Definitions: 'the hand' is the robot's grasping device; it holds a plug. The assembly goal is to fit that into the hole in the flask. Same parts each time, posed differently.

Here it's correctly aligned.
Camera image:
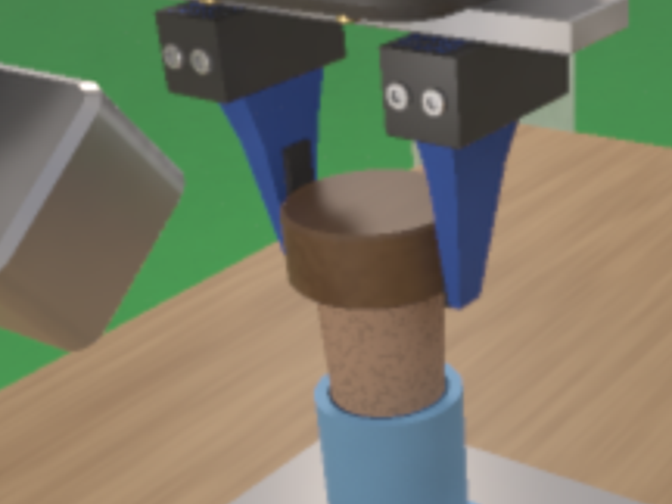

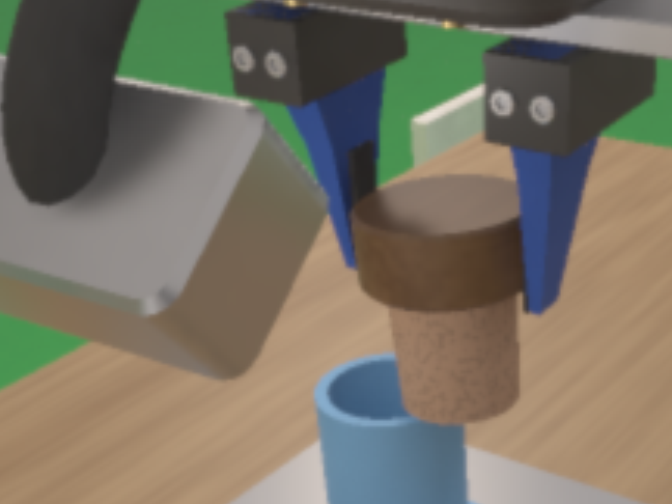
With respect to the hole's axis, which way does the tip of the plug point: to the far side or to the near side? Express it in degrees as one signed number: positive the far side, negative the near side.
-3
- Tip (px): x=461, y=396
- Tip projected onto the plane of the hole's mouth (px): x=461, y=399

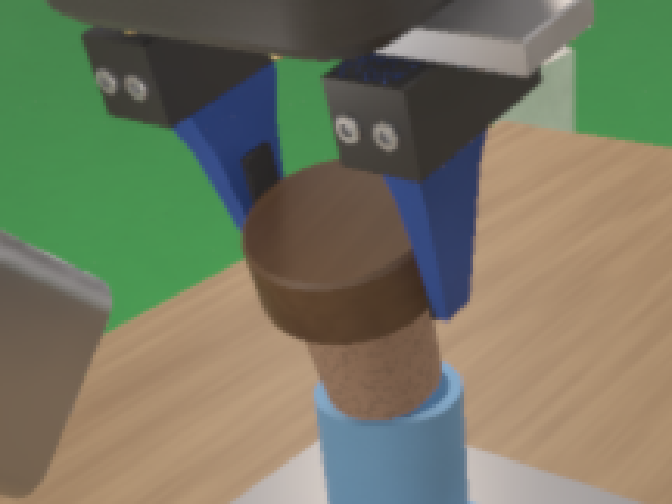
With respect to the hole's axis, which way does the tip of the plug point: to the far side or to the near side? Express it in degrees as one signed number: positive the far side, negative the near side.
17
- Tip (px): x=383, y=375
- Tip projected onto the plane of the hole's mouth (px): x=385, y=405

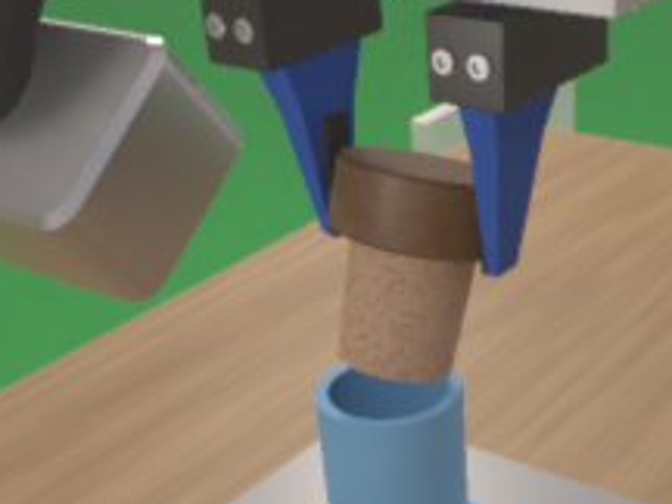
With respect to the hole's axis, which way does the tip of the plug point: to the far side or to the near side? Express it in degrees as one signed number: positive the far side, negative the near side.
-11
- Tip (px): x=394, y=362
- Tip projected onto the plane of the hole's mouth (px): x=396, y=382

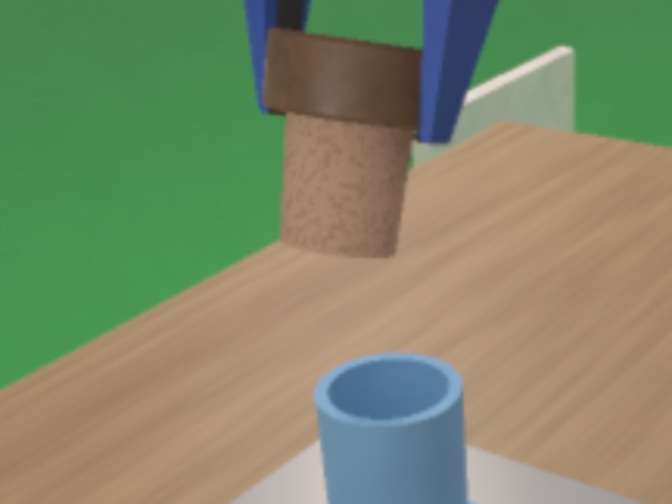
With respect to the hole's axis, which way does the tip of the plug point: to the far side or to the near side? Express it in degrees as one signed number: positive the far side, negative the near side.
-14
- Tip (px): x=338, y=246
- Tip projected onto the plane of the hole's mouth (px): x=349, y=358

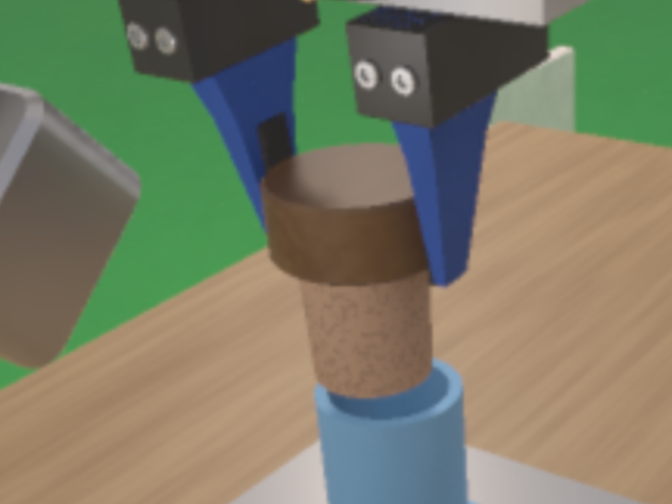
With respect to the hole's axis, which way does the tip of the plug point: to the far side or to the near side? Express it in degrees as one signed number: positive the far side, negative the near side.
0
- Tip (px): x=373, y=368
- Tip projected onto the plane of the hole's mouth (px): x=376, y=398

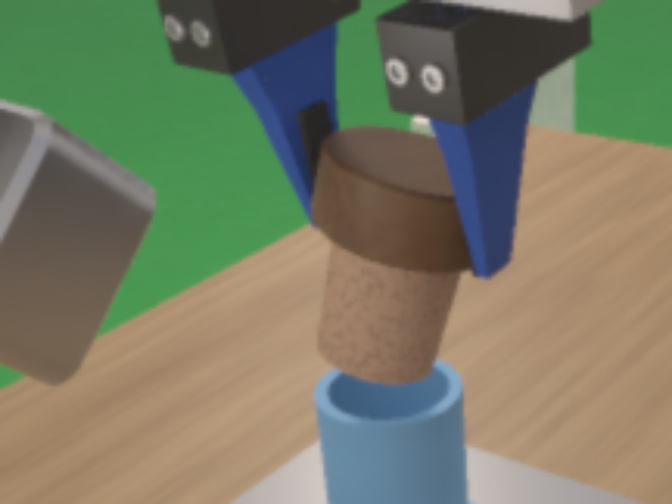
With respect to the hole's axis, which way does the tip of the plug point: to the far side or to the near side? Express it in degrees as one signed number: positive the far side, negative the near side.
0
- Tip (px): x=375, y=354
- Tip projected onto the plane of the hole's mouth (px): x=379, y=399

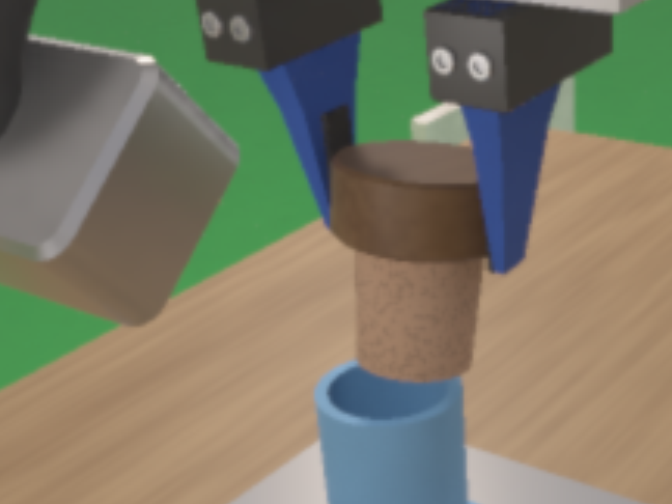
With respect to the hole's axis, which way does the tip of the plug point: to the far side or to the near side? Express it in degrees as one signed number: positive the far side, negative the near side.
-6
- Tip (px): x=414, y=359
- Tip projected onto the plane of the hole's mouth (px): x=416, y=385
